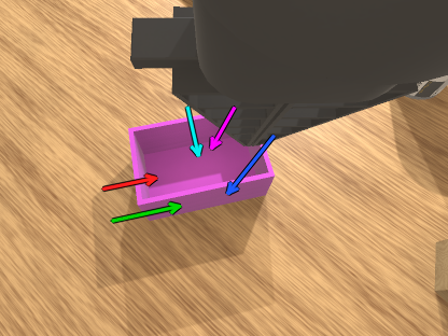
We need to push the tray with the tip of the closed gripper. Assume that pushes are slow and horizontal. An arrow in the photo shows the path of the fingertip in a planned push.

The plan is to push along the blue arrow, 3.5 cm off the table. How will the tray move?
It slides, and turns clockwise by about 35° (seen from above).
